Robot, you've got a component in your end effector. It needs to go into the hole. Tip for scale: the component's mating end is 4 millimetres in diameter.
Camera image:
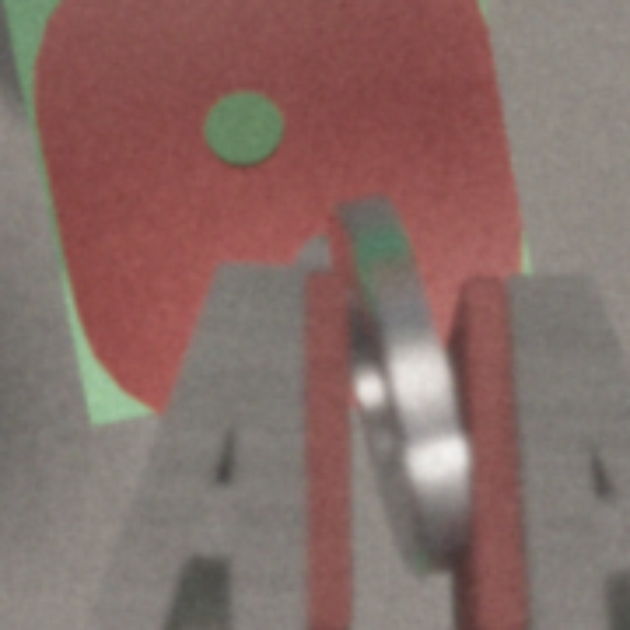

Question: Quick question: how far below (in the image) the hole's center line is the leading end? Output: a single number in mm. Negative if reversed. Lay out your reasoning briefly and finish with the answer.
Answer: Leading end at [328, 267], hole at [244, 130]
Gap along the axis ≈ 25.9 mm
Pushed straight in, it lands at [295, 158]
Its miss has a component of 28.5 px toward the bottom of the picture
Scale that way ≈ 14.95 px/mm
Offset = 28.5 / 14.95 = 1.9 mm
Answer: 1.9
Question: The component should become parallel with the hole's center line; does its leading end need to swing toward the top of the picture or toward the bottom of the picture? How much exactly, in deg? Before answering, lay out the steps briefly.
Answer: Leading end at [328, 267]
20 mm back along its center line: [392, 377]
If it were straight, that would be at [366, 390]
The difference has a component of 12.3 px toward the top of the picture
At about 21.34 px/mm, that's 12.3 / 21.34 = 0.6 mm
Its rear end leans asin(0.6 / 20) = 2° that way, so its leading end points toward the bottom of the picture
Answer: 2° up
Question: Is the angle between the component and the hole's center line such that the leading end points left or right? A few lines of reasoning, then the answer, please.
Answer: Leading end at [328, 267]
20 mm back along its center line: [392, 377]
If it were straight, that would be at [366, 390]
The difference has a component of 25.9 px right
At about 22.09 px/mm, that's 25.9 / 22.09 = 1.2 mm
Its rear end leans asin(1.2 / 20) = 3° that way, so its leading end points left
Answer: left
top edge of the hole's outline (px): [244, 92]
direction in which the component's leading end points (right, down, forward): [-0.12, -0.12, 0.99]
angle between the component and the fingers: 47°
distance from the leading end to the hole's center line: 3.9 mm
